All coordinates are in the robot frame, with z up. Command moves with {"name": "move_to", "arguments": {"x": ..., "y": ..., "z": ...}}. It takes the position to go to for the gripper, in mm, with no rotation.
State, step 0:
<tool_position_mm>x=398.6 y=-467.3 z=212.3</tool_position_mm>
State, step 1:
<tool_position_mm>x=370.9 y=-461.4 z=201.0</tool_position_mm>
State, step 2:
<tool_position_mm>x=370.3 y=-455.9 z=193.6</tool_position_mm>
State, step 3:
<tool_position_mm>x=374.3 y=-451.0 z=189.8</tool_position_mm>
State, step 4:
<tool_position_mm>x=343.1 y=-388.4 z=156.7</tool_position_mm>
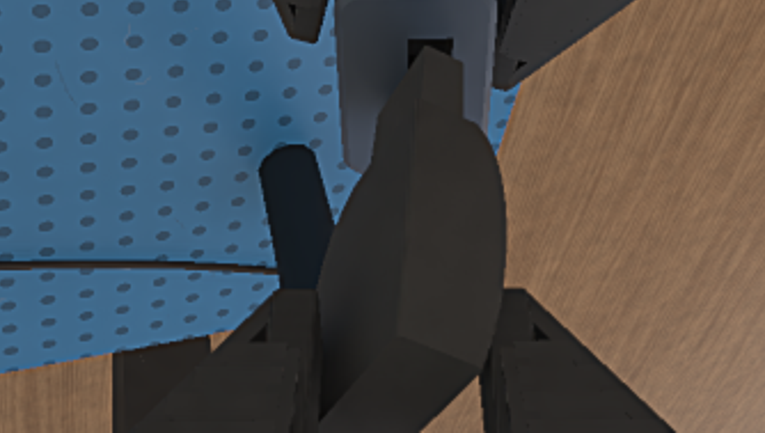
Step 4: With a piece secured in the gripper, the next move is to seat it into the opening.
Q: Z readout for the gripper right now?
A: 156.7 mm

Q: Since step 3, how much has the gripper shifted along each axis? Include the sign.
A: x=-31.2 y=62.6 z=-33.1
